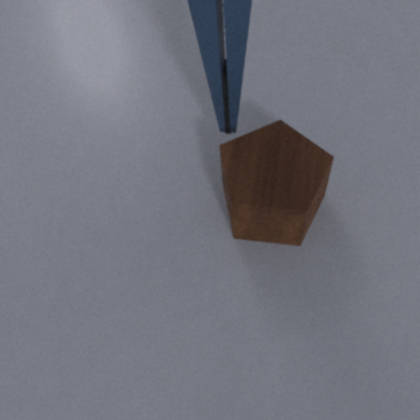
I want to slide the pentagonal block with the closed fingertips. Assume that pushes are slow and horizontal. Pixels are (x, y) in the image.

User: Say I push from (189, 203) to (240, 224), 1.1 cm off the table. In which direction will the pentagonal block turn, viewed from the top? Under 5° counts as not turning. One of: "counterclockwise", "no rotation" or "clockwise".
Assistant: counterclockwise

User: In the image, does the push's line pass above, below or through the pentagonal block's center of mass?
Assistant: Below it

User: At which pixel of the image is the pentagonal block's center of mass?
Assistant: (272, 185)

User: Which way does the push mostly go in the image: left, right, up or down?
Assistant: right
